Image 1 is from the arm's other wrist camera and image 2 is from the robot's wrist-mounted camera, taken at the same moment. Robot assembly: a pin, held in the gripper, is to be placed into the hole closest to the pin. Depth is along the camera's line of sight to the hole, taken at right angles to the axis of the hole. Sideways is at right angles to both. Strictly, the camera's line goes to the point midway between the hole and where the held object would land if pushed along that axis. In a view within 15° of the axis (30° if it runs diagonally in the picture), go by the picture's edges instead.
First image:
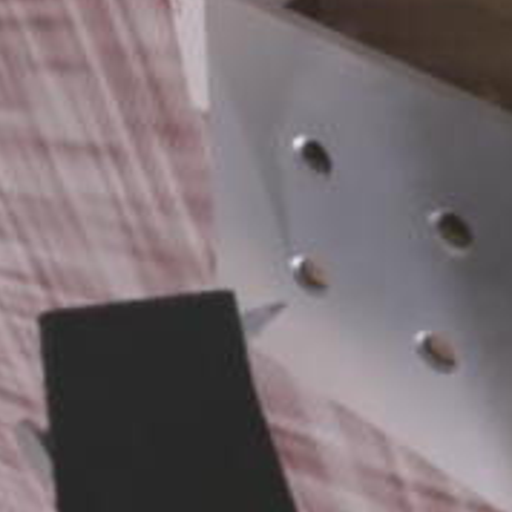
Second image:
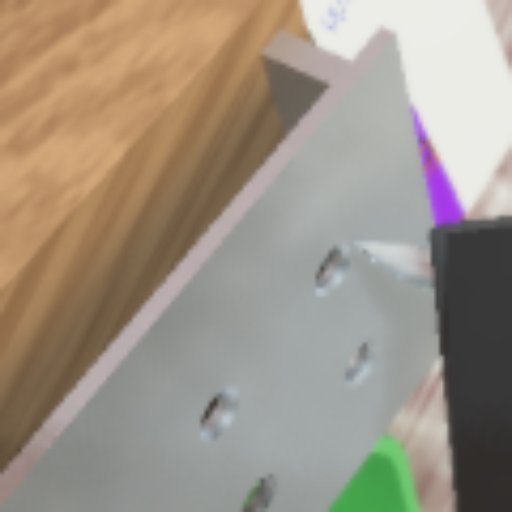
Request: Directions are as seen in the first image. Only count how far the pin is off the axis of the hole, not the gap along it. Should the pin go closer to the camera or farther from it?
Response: Closer

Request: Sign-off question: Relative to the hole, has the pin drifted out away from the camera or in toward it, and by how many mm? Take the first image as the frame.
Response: Out away from the camera, 3.8 mm

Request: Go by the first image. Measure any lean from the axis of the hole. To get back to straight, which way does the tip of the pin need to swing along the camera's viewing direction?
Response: Away from the camera

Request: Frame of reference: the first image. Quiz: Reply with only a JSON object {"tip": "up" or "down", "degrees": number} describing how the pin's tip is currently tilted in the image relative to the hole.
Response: {"tip": "down", "degrees": 7}
